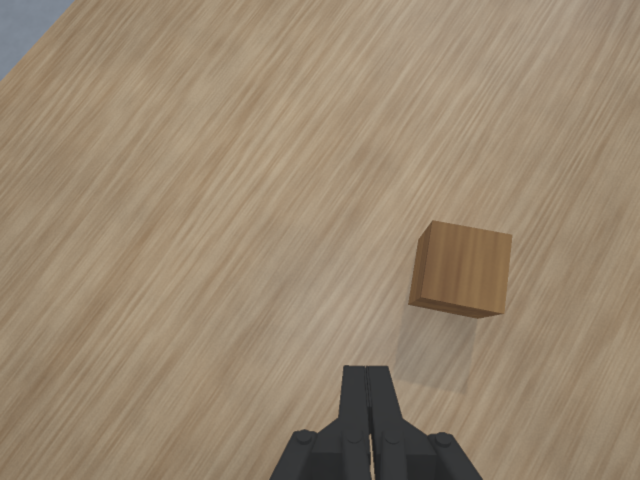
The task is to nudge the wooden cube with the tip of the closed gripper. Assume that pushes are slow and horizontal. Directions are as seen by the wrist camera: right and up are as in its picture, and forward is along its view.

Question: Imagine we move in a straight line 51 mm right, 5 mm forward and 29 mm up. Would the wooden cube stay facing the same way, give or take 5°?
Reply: No

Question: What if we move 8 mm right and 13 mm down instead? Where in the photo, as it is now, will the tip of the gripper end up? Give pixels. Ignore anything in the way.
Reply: (387, 413)

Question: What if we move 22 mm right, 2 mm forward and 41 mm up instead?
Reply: (421, 273)
